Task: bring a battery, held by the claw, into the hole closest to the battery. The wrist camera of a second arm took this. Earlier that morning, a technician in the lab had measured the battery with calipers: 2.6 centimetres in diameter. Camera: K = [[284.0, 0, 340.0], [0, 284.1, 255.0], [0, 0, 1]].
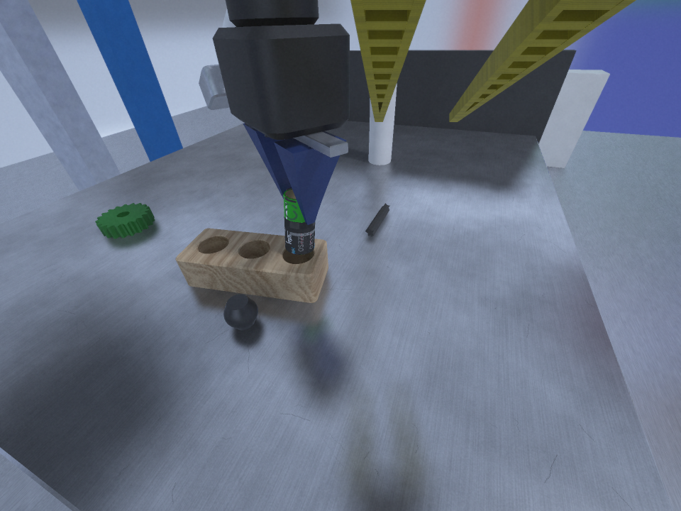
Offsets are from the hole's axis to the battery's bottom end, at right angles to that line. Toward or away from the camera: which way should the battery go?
Toward the camera

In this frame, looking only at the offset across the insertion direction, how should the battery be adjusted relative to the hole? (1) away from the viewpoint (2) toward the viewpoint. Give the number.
2

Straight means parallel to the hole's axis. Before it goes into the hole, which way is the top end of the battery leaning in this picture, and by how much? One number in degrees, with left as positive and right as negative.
-7.0°

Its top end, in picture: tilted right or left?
right

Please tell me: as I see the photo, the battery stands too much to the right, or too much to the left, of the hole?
Too much to the right

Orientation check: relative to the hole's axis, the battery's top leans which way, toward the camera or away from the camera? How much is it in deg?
away, 5.4°

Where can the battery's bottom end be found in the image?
(299, 247)

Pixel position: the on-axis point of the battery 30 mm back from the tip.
(299, 216)

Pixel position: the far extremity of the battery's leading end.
(298, 240)

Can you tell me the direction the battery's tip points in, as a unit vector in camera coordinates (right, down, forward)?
[-0.08, 0.84, 0.53]

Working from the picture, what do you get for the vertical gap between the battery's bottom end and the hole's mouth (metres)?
0.004 m

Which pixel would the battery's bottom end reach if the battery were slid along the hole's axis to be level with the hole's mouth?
(300, 251)
